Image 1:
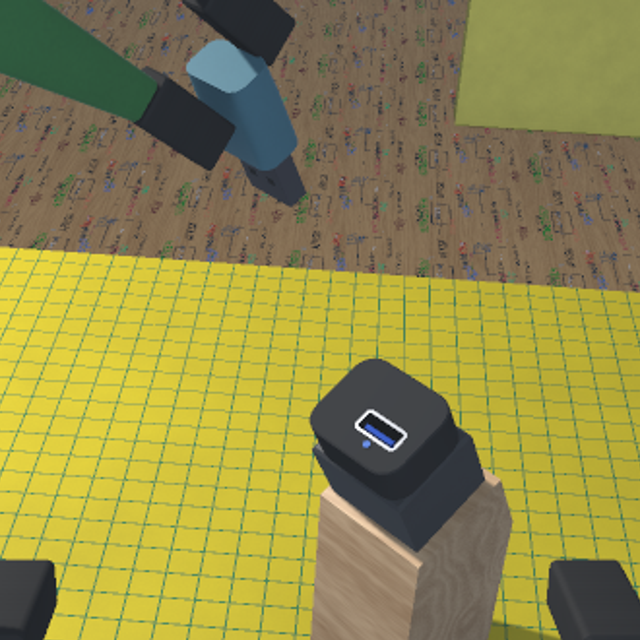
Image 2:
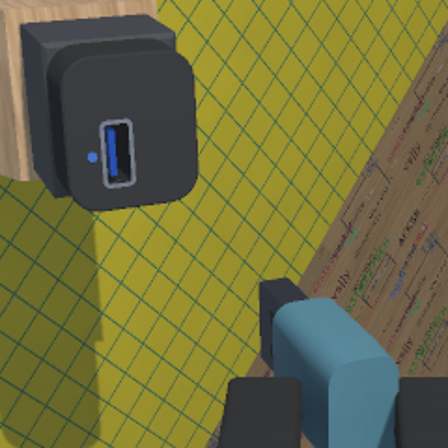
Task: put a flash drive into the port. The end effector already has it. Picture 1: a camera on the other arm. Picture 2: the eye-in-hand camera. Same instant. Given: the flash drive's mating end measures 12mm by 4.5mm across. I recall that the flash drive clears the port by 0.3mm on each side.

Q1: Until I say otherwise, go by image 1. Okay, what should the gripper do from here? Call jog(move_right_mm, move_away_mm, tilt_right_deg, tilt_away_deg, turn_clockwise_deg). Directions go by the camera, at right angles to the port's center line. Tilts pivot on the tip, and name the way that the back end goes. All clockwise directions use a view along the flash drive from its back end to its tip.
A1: jog(0.0, 0.0, 0, 0, 0)
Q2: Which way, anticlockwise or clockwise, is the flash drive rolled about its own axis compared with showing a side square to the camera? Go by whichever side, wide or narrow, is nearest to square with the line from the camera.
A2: Anticlockwise
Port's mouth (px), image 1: [380, 430]
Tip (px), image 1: [278, 189]
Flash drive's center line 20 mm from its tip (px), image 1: [245, 113]
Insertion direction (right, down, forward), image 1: [0.29, 0.51, 0.81]
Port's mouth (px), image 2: [118, 153]
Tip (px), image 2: [273, 317]
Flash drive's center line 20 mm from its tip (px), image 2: [328, 376]
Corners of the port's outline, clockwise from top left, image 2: [103, 125], [128, 122], [132, 181], [108, 184]
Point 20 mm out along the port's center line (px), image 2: [144, 181]
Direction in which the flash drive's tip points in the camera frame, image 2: [-0.39, -0.35, 0.85]
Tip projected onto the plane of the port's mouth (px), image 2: [117, 153]
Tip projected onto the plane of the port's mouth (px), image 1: [380, 430]
